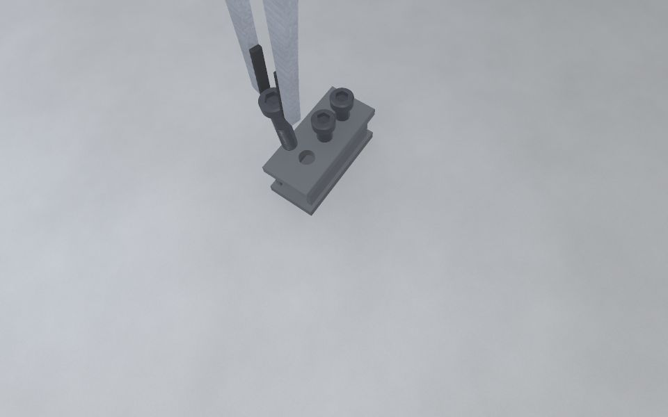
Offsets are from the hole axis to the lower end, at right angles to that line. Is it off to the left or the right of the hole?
left
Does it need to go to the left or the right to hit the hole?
right
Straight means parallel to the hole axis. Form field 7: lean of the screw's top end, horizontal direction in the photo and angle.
Left, 3°
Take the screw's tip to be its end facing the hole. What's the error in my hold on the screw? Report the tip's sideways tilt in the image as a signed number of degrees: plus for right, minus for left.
3°
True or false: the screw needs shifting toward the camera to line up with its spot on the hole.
True
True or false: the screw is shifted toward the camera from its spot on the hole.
False
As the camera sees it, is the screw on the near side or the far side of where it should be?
the far side
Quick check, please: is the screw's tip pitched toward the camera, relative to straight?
No
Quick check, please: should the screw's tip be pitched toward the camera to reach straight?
Yes
